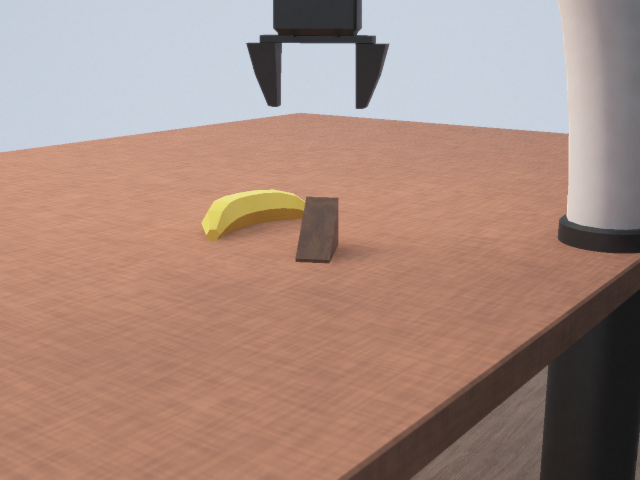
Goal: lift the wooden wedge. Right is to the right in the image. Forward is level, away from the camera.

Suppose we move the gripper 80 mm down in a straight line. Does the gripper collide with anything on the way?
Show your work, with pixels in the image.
Path of the gripper's tip: (317, 107) to (317, 207)
Height above the table: 132 mm to 52 mm
Nothing is in the way.
Answer: No.
